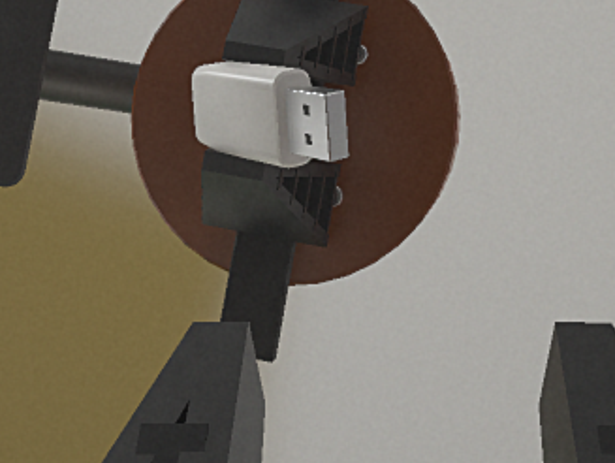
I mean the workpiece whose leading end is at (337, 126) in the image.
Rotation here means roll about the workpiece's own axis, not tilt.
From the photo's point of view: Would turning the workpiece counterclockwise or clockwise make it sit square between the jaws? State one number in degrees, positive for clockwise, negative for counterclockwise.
18
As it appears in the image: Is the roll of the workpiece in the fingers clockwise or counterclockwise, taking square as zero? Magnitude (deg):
18° counterclockwise
